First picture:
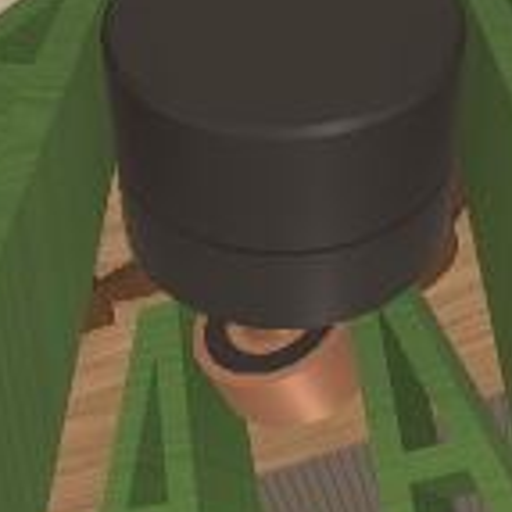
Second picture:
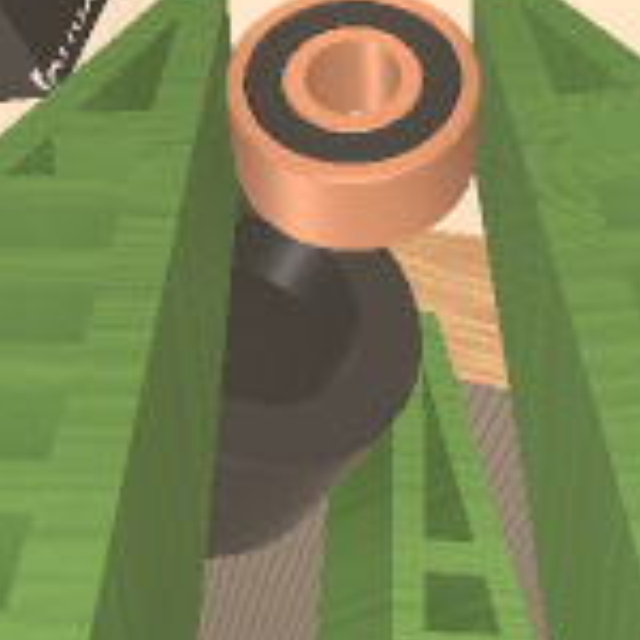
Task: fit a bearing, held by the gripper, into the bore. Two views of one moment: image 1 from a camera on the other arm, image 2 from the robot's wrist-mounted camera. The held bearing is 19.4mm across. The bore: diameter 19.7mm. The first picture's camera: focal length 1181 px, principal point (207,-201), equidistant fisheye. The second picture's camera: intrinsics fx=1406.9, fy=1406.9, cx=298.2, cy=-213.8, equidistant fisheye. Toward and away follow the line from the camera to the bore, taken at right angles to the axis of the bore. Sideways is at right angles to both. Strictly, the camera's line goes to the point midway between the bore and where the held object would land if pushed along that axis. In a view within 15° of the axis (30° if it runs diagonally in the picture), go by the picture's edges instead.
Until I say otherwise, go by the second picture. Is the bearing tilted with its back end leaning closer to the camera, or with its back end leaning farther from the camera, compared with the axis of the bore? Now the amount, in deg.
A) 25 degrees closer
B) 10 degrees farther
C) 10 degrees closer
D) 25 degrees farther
C

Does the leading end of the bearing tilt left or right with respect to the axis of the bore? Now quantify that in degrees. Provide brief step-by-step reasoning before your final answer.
Leading end at (355,149)
10 mm back along its center line: (352,69)
If it were straight, that would be at (401,73)
The difference has a component of 43.7 px left
At about 13.29 px/mm, that's 43.7 / 13.29 = 3.3 mm
Its back end leans asin(3.3 / 10) = 19° that way, so its leading end points right
Final answer: right, 19 degrees

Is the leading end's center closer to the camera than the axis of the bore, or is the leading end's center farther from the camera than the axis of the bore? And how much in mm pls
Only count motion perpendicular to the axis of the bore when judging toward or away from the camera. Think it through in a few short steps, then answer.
The second picture: leading end at (355,149), bore at (257,306)
The first picture: leading end at (271,315), bore at (286,209)
Let g be the gap along the axis, d the offset away from the second picture's camera, and s the offset to the right in the second picture
s ≈ 0.1 mm
In the second picture it looks 14.9 mm out along the axis: 0.57 g + 0.82 d = 14.9
In the first picture it looks 12.2 mm out along the axis: 0.71 g - 0.63 d + 0.31 s = 12.2
Solving: g = 20.6 mm, d = 3.9 mm
Final answer: farther, 3.9 mm

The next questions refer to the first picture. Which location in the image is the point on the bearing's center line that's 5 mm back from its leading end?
(287,341)

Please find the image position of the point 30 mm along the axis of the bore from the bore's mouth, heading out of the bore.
(287,388)

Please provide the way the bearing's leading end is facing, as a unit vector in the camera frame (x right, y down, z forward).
[-0.41, -0.84, -0.36]

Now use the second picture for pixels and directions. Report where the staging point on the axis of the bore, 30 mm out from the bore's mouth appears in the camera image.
(379,109)

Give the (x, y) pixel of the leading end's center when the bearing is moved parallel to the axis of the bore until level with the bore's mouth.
(276,277)

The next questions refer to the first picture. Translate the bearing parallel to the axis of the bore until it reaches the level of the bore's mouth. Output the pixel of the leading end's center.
(268,185)

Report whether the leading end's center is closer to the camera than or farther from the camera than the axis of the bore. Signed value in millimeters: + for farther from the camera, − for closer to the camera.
+3.5

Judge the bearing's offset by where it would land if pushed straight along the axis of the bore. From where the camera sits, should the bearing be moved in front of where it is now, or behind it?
in front

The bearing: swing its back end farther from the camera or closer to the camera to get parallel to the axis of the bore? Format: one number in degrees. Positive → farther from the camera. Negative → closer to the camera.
0
